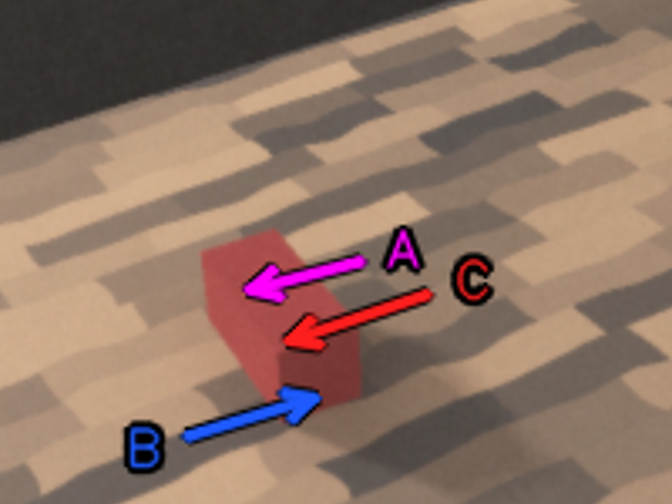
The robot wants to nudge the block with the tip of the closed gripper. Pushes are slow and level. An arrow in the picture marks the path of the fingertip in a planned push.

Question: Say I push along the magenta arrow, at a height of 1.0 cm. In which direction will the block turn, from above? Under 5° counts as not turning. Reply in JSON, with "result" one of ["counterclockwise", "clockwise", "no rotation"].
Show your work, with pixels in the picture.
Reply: The push goes from (360, 261) to (250, 290).
In the picture, it goes mostly left.
The center of mass is at (279, 322). Projected to the push's height, it's at (279, 329).
The push's line passes above the center of mass.
Pushing left, above the center of mass, turns it counterclockwise.
Answer: {"result": "counterclockwise"}
